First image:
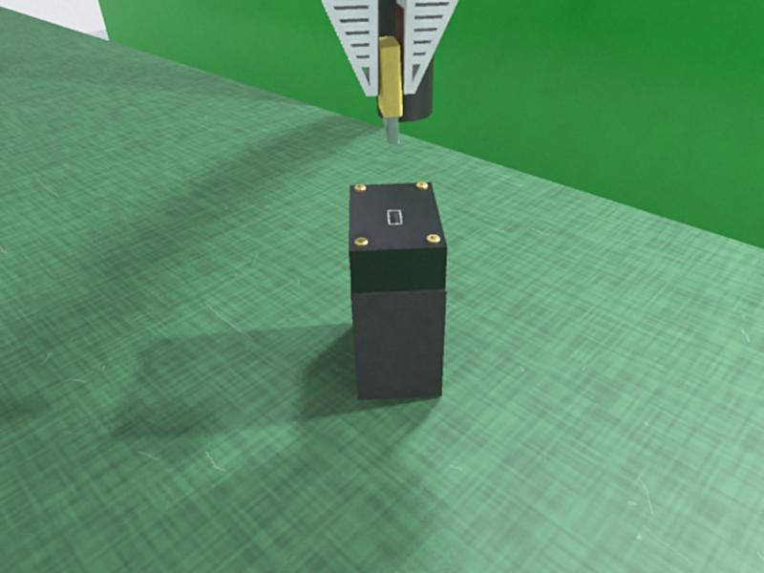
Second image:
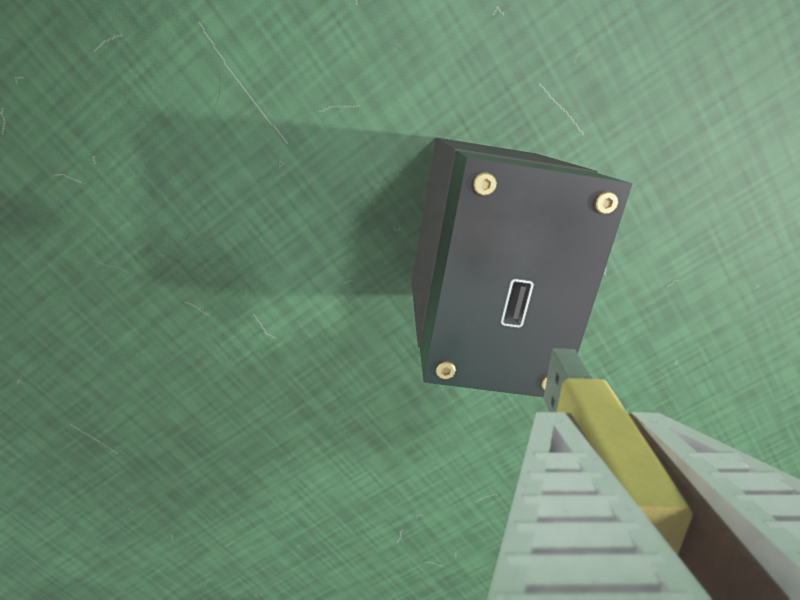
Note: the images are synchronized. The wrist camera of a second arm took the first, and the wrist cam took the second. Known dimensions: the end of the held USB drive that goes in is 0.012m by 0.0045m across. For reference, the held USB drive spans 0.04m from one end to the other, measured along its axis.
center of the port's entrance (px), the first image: (394, 217)
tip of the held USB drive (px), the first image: (391, 138)
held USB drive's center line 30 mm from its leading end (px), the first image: (388, 67)
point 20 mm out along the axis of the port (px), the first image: (394, 177)
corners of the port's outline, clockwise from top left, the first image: (388, 210), (399, 210), (401, 223), (389, 224)
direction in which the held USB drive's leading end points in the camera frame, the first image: [0.05, 0.79, 0.62]
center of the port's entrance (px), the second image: (517, 303)
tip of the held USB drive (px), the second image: (558, 374)
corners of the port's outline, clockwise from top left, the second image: (513, 280), (531, 283), (520, 325), (502, 323)
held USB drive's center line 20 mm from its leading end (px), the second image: (593, 442)
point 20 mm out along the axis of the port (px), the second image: (537, 335)
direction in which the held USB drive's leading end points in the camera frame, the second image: [0.02, -0.41, 0.91]
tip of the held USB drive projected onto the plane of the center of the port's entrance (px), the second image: (514, 303)
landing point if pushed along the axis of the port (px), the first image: (392, 217)
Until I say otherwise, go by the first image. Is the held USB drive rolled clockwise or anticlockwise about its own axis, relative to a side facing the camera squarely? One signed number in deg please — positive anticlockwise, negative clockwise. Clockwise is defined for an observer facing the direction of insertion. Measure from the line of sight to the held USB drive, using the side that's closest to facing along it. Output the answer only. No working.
9.1
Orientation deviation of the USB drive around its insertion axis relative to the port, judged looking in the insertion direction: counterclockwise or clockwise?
counterclockwise
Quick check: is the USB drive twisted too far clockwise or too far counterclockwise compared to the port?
counterclockwise
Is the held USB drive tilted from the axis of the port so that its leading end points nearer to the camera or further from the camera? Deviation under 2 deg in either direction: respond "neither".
further
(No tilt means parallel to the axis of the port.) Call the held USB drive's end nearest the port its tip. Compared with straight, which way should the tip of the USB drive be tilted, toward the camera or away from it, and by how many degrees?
Toward the camera, 2.8°
